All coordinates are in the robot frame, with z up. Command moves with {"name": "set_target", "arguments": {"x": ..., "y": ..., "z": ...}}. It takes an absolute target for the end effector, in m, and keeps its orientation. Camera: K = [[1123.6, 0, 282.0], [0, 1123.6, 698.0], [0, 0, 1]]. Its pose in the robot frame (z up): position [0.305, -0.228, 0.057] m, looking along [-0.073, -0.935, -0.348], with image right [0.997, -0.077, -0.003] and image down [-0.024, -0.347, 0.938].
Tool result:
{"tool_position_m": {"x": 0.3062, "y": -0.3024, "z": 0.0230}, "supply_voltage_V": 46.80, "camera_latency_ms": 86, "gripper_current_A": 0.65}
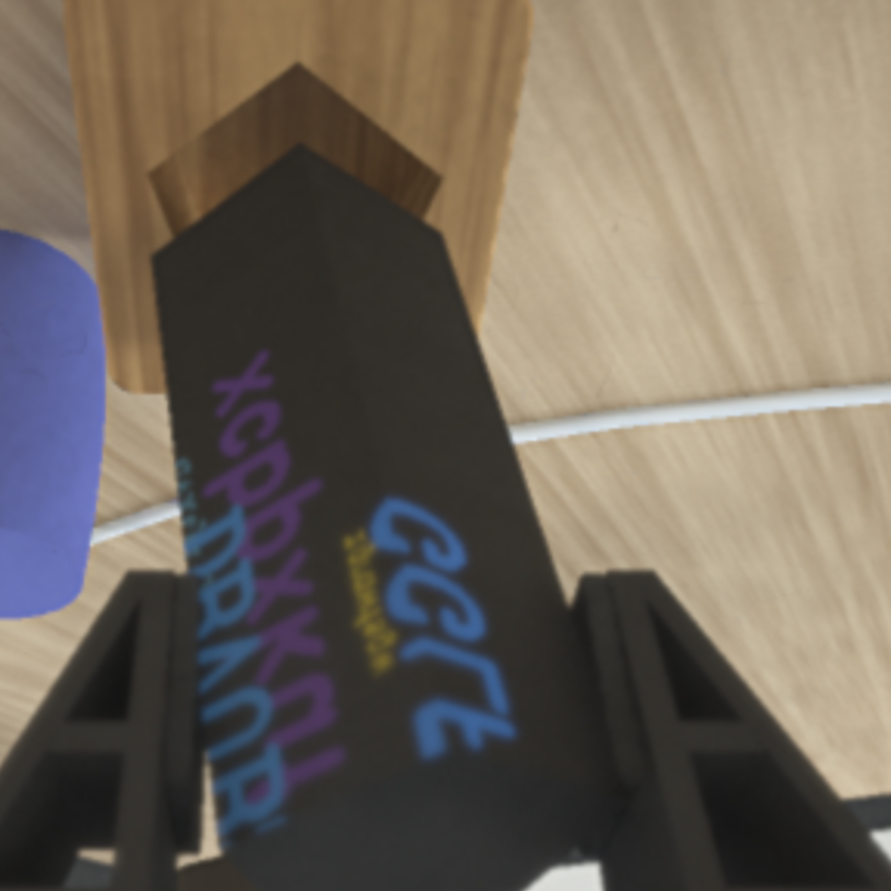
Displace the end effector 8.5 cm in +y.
{"name": "set_target", "arguments": {"x": 0.3062, "y": -0.2174, "z": 0.0230}}

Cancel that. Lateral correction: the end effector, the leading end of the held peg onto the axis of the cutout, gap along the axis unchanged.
{"name": "set_target", "arguments": {"x": 0.3061, "y": -0.3006, "z": 0.0224}}

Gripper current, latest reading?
0.65 A
